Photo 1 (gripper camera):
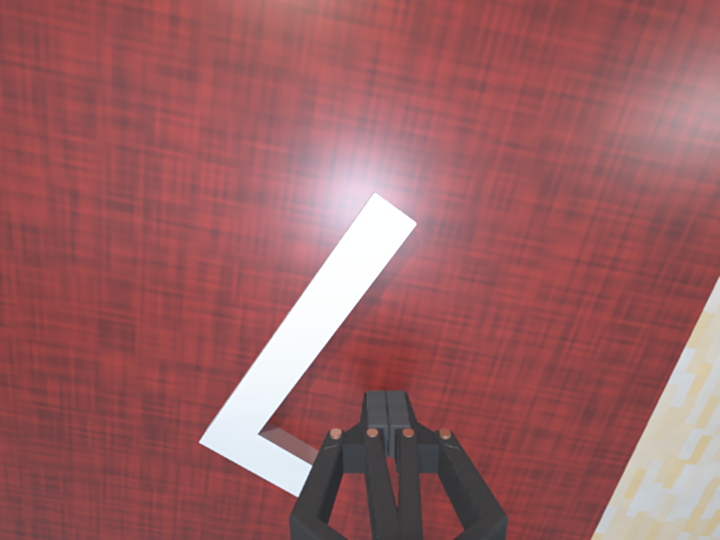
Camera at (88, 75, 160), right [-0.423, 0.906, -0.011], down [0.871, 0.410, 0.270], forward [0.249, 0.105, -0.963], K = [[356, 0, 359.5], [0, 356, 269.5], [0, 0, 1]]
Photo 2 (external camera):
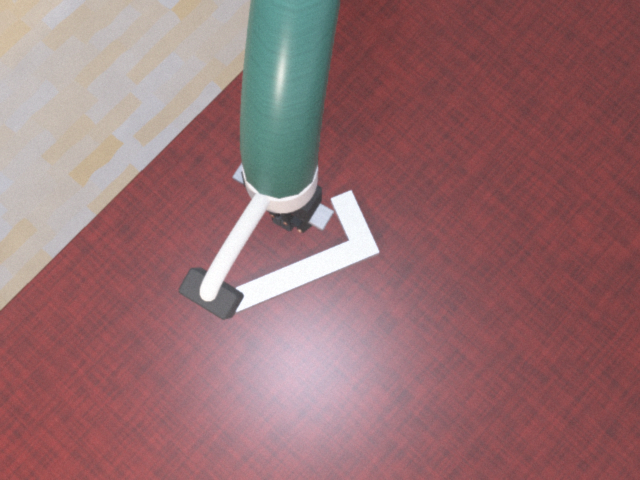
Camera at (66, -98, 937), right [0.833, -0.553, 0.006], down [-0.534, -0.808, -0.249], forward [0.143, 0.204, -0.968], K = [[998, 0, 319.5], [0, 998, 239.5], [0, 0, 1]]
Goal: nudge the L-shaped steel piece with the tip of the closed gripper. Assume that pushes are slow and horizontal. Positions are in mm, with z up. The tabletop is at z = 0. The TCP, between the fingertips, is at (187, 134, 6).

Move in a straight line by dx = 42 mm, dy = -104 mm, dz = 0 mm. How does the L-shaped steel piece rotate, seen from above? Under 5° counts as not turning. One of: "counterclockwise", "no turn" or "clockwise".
clockwise

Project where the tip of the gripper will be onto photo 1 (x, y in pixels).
(163, 393)

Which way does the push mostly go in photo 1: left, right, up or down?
left

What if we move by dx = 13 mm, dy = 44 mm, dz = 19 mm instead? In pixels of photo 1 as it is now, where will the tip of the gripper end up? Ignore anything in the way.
(460, 486)

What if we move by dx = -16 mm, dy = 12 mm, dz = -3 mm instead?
(420, 386)

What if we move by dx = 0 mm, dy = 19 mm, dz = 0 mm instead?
(418, 418)

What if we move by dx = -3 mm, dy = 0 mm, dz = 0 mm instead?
(388, 400)

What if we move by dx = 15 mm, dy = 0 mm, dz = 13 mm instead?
(373, 445)
